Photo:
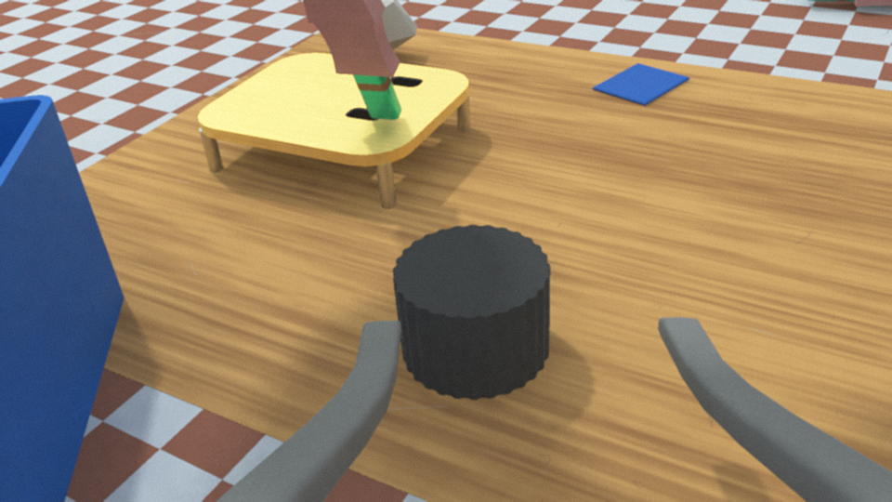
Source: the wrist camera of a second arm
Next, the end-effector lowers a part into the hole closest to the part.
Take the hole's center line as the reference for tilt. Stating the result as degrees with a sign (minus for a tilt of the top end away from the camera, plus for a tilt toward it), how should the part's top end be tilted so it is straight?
-18°
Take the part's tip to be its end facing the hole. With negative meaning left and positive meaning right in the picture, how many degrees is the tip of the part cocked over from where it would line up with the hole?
12°
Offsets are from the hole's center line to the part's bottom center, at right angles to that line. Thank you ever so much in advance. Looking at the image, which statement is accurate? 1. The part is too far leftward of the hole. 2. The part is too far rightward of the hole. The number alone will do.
2
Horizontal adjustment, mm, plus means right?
-7.1 mm
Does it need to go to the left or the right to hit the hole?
left
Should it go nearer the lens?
No
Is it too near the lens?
Yes
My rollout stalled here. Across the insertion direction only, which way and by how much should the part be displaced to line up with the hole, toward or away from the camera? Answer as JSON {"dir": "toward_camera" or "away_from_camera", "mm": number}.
{"dir": "away_from_camera", "mm": 5.2}
